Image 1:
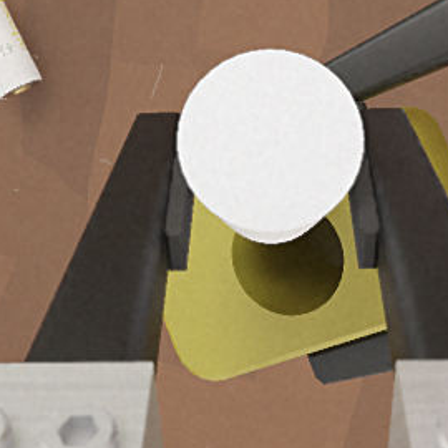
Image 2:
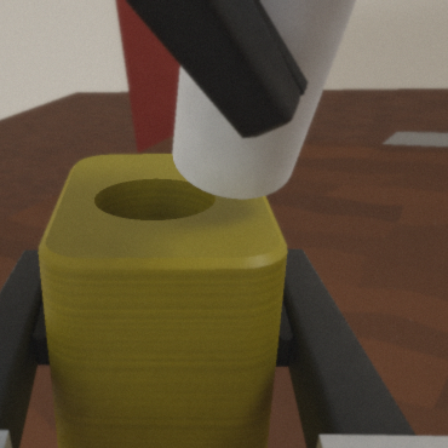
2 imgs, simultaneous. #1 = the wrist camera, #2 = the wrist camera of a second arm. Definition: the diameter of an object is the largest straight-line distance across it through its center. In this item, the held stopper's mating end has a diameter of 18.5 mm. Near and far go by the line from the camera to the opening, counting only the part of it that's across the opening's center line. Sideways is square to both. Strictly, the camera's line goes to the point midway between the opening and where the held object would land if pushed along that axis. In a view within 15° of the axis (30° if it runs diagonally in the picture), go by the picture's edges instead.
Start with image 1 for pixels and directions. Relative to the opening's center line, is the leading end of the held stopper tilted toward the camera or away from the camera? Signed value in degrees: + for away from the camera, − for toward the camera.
24
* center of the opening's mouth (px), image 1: (286, 257)
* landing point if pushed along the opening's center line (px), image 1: (287, 180)
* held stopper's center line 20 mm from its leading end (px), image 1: (270, 165)

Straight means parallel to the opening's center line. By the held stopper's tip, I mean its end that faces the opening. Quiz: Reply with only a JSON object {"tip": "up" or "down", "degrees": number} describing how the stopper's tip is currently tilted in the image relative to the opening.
{"tip": "down", "degrees": 4}
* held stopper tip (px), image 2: (232, 157)

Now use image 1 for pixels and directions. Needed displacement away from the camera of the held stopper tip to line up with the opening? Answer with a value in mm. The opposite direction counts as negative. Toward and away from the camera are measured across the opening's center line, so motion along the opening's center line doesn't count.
5.4

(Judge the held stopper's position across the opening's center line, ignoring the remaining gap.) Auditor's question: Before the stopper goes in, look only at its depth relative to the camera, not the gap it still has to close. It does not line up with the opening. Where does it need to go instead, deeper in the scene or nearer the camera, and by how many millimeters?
Deeper in the scene, 5.4 mm
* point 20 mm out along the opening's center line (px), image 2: (153, 64)
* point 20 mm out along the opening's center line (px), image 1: (239, 283)
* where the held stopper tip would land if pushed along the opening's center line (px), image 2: (229, 208)
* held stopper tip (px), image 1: (270, 185)
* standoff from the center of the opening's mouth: 7.8 mm
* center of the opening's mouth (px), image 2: (154, 197)

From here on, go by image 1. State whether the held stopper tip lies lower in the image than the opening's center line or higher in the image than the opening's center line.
higher

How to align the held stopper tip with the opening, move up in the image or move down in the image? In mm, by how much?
11.0 mm down
